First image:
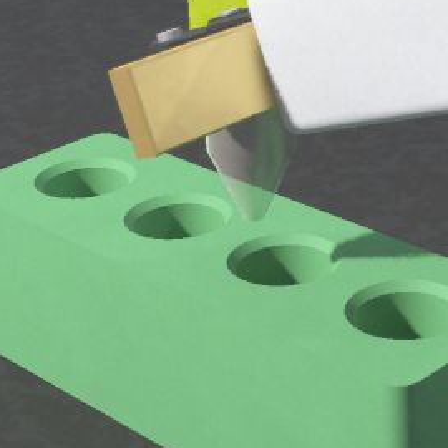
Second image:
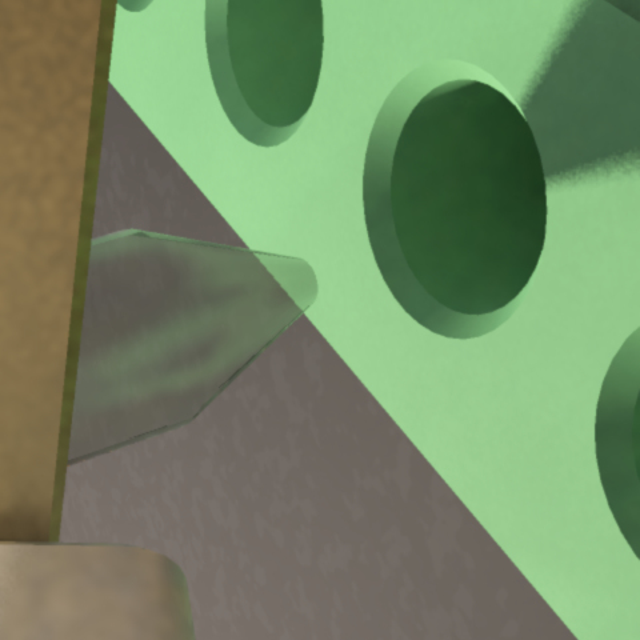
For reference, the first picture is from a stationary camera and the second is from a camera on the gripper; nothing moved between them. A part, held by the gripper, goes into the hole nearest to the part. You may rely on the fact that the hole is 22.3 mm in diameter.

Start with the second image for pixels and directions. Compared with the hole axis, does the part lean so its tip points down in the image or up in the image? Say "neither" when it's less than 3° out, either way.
up
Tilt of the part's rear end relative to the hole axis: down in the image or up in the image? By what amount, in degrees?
5° down
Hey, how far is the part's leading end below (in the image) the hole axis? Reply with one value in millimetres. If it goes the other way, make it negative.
4.6
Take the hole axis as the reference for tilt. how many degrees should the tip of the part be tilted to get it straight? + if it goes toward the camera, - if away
+3°
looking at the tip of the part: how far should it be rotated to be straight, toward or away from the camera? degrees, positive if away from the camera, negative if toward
-3°
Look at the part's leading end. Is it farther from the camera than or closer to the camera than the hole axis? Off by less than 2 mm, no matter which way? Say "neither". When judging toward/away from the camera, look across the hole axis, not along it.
farther
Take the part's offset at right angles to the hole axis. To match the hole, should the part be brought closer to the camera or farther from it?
Closer
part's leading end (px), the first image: (253, 215)
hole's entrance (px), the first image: (284, 258)
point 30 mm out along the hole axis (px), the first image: (275, 135)
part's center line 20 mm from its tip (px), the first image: (250, 134)
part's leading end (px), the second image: (302, 281)
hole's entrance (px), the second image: (445, 203)
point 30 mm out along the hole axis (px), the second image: (161, 260)
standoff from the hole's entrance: 13.1 mm
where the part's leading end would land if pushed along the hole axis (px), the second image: (416, 257)
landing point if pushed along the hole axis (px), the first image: (257, 268)
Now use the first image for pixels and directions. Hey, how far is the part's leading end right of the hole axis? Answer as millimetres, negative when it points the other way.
-6.1
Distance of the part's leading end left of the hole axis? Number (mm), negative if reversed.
6.1
